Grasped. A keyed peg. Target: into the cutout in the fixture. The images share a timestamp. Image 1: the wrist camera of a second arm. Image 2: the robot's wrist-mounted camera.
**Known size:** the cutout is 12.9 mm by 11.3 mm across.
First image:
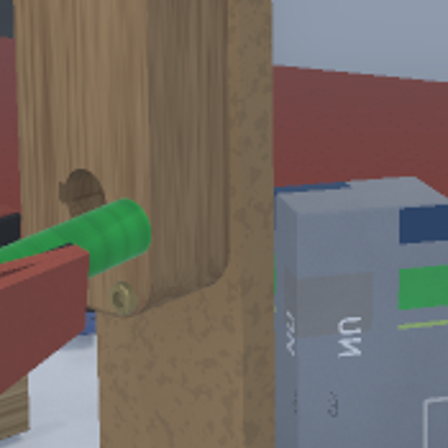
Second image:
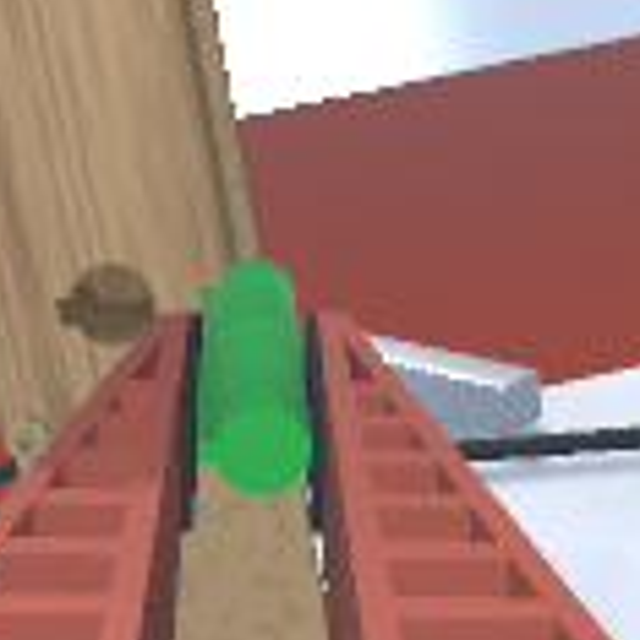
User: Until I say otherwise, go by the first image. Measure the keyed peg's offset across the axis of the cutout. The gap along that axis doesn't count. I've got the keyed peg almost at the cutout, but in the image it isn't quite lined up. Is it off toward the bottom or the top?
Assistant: bottom

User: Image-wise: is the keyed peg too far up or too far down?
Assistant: Too far down

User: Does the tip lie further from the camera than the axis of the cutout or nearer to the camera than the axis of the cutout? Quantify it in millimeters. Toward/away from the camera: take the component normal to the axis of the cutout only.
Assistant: 17 mm nearer

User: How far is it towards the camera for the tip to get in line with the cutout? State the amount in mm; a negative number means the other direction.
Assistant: -17

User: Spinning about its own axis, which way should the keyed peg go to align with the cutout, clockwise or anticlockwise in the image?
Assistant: It should go anticlockwise.

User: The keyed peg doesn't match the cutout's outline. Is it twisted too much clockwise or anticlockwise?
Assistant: clockwise

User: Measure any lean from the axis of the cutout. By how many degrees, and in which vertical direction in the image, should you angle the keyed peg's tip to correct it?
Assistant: 4° down
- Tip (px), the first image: (130, 226)
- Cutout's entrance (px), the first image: (85, 199)
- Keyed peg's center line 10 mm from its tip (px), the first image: (87, 245)
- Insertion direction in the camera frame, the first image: [0.69, -0.12, 0.71]
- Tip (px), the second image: (254, 296)
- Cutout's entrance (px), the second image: (112, 305)
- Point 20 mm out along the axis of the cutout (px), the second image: (95, 361)
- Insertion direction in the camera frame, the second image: [0.02, -0.33, 0.95]
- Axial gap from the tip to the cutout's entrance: 6 mm
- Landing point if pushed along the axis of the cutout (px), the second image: (254, 280)
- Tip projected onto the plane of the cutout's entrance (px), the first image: (157, 217)

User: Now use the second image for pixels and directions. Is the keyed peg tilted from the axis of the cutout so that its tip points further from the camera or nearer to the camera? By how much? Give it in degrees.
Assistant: 4 deg nearer

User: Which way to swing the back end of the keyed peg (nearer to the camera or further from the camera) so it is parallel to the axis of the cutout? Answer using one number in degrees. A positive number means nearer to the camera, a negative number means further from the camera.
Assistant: 4
